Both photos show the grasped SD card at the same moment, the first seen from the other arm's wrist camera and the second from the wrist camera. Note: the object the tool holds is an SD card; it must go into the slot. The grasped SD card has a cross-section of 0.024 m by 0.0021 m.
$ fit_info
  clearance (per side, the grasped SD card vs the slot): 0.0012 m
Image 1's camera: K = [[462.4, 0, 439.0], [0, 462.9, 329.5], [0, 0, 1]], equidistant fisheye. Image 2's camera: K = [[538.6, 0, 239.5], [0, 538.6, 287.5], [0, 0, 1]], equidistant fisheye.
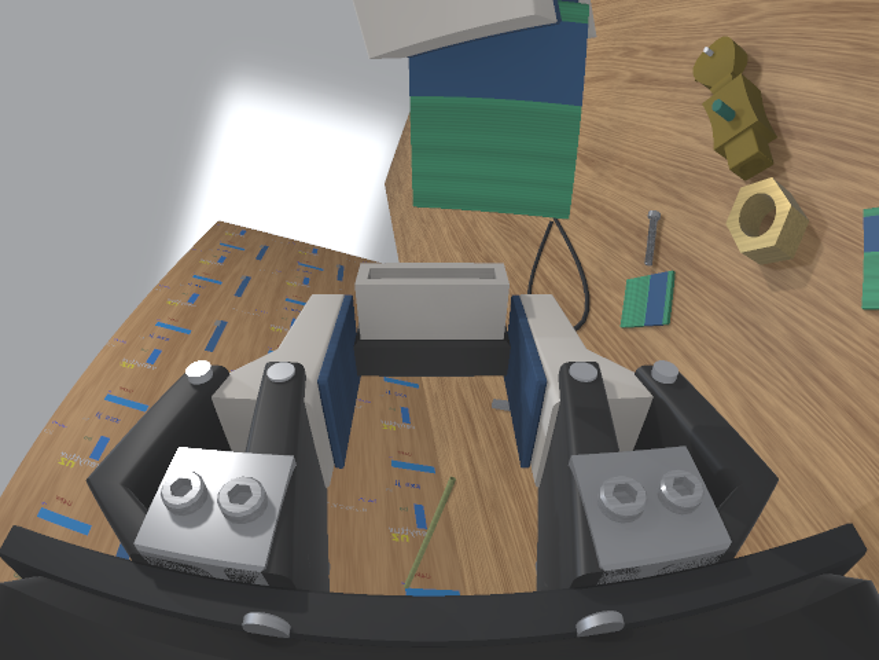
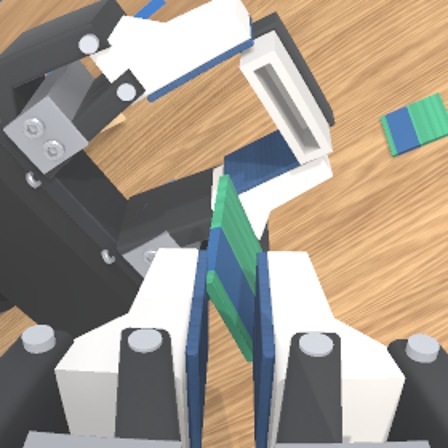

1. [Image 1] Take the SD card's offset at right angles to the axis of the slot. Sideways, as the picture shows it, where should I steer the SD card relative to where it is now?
Further left
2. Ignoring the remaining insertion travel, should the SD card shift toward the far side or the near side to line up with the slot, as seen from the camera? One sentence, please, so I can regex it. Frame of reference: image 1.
It should shift toward the far side.
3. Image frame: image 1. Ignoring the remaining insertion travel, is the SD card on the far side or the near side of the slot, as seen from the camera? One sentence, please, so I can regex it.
It is on the near side.
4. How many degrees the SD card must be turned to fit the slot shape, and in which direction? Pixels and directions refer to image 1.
11° counterclockwise
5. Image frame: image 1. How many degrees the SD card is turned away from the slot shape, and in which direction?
11° clockwise
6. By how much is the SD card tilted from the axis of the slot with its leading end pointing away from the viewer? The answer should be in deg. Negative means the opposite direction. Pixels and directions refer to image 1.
1
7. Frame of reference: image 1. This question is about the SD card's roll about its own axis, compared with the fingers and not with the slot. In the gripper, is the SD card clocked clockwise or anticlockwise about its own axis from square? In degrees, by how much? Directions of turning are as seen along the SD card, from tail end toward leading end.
21 degrees anticlockwise
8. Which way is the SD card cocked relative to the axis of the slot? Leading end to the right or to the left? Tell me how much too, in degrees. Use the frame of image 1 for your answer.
1 degree right
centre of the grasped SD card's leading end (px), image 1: [490, 210]
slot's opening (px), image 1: [432, 273]
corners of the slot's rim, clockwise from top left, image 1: [369, 268], [494, 268], [496, 278], [367, 278]
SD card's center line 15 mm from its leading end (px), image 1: [494, 114]
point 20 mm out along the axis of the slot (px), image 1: [432, 180]
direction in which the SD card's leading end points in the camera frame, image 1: [0.01, 0.79, 0.61]
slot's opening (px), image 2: [288, 110]
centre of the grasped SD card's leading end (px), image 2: [242, 216]
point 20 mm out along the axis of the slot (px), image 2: [290, 155]
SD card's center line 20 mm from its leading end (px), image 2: [236, 279]
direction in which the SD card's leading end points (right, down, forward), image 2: [0.07, -0.73, 0.68]
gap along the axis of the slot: 20.8 mm
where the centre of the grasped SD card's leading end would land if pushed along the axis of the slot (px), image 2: [246, 164]
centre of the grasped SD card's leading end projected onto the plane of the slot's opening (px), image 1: [483, 320]
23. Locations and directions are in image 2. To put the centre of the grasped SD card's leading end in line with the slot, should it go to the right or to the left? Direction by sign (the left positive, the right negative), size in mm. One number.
-10.1
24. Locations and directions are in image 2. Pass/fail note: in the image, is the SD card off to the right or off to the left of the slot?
Off to the left
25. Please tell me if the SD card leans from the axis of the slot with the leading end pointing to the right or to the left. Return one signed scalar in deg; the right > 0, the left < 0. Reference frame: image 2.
1
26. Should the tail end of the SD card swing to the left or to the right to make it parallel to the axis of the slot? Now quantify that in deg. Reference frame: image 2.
1 degree right
